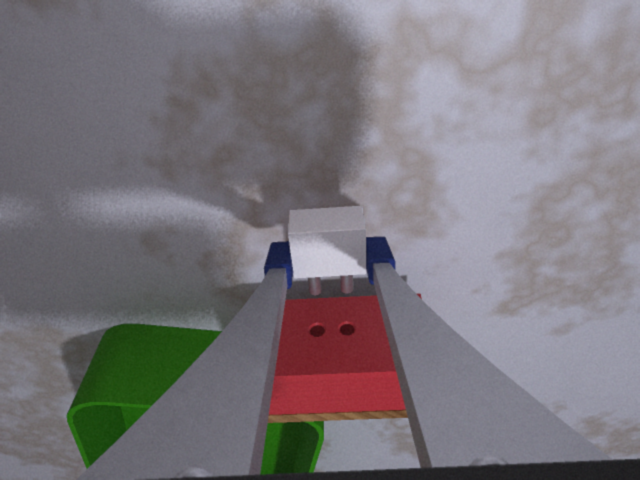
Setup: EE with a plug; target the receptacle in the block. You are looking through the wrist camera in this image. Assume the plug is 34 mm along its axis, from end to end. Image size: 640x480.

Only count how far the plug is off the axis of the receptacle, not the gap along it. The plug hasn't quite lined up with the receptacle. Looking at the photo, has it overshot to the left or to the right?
It has overshot to the right.

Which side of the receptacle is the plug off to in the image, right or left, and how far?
Right, 0.7 mm

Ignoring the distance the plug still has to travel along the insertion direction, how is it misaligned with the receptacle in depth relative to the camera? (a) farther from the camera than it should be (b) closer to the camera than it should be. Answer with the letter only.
a

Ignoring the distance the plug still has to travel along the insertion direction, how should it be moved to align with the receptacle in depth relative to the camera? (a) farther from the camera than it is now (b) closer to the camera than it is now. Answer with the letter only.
b

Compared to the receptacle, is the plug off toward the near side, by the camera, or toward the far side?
Toward the far side, 2.7 mm.
